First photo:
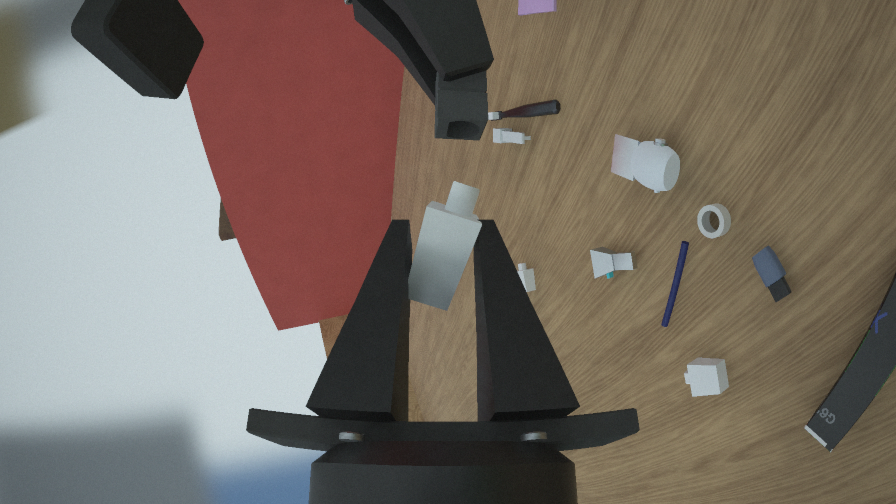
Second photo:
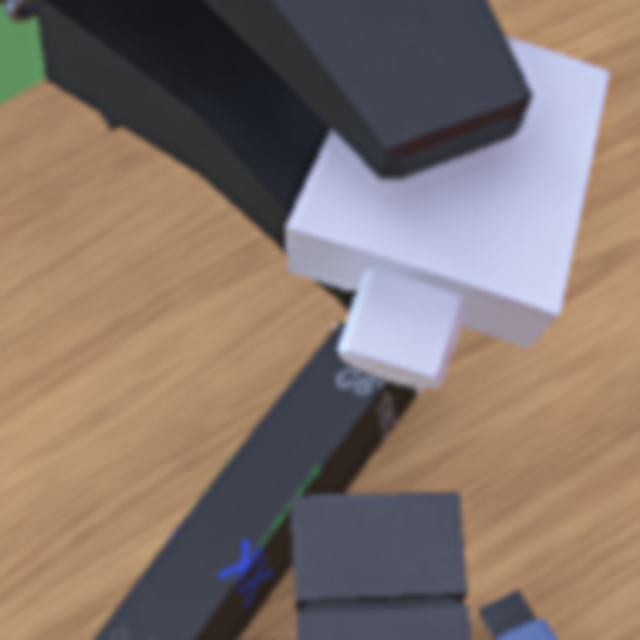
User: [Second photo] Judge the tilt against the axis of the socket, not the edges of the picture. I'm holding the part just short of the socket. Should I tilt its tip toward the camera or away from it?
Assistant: Toward the camera.
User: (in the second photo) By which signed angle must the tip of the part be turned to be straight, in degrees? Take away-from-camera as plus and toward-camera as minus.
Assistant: -15°
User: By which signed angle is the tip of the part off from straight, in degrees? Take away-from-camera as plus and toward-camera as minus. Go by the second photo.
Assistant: +15°
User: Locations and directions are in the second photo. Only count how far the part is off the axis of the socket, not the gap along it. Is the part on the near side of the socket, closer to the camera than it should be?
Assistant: No
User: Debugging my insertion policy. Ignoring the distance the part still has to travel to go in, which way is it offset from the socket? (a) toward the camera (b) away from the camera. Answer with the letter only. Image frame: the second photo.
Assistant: b
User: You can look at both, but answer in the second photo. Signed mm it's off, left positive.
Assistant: -2.6 mm
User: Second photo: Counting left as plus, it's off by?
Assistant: -2.6 mm
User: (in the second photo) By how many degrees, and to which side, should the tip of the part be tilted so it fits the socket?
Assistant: 21° to the right
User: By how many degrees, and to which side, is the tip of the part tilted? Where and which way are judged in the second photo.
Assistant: 21° to the left
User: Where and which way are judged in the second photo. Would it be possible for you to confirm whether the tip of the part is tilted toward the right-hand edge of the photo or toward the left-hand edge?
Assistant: It is tilted toward the left-hand edge.
